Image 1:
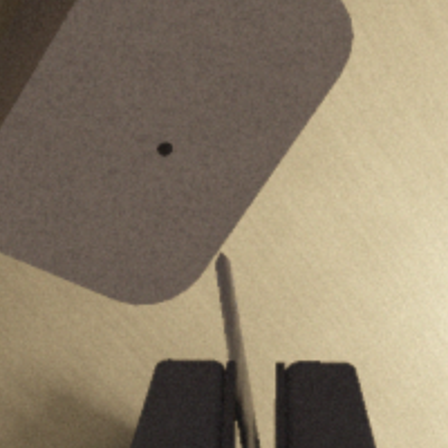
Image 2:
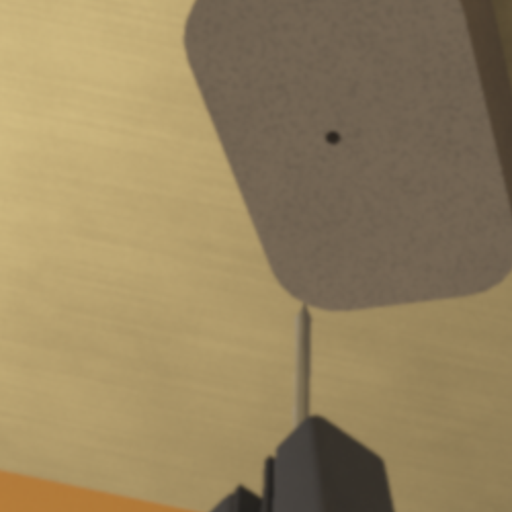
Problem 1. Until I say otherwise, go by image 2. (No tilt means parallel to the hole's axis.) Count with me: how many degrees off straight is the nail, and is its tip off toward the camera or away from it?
5 degrees, away from the camera.
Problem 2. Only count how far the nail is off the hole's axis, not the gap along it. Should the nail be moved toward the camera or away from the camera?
toward the camera
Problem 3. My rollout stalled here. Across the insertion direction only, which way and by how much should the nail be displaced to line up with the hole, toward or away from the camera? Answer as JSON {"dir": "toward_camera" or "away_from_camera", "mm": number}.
{"dir": "toward_camera", "mm": 3}
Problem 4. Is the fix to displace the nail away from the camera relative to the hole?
No
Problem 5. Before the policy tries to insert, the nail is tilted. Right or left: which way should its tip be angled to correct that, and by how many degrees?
Right, 8 degrees
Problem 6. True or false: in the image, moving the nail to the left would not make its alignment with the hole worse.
True
